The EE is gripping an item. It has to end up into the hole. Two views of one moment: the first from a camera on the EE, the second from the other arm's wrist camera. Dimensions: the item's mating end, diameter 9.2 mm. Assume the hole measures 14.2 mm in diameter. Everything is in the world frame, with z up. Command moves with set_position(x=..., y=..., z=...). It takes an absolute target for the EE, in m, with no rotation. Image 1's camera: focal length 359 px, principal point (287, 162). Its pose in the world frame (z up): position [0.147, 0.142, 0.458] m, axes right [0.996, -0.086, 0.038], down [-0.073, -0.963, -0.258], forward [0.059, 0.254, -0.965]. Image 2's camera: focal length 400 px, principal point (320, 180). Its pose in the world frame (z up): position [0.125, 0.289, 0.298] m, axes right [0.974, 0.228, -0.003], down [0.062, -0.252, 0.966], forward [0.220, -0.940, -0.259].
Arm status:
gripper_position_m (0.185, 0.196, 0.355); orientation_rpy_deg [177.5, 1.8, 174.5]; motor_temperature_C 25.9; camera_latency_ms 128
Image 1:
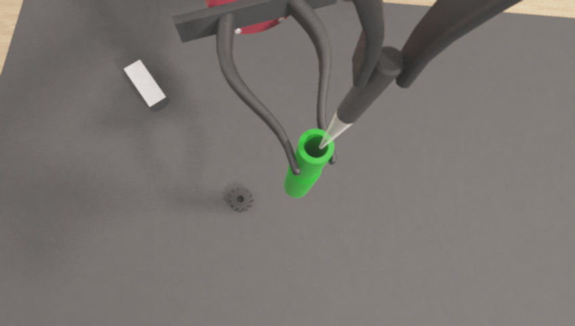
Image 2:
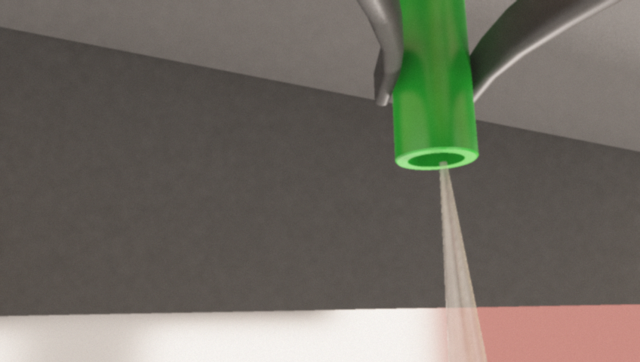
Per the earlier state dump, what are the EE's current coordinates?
(0.185, 0.196, 0.355)
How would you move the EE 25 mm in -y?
set_position(x=0.185, y=0.171, z=0.355)
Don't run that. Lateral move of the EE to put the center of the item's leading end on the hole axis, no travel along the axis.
set_position(x=0.182, y=0.197, z=0.355)
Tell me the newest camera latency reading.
128 ms
